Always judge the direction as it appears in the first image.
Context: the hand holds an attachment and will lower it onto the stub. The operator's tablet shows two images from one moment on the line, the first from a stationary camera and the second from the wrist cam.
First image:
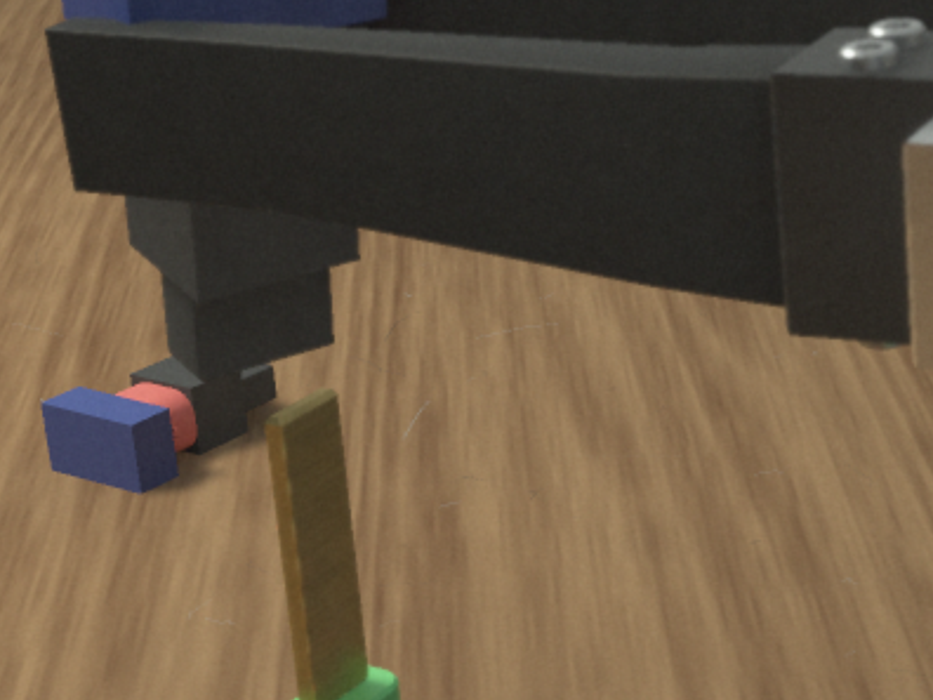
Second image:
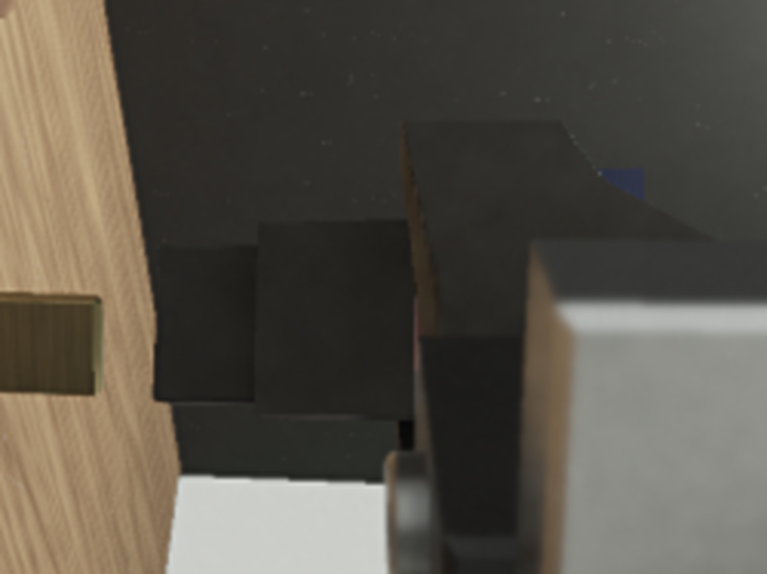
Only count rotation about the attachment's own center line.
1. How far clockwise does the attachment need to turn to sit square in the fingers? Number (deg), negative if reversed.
-31
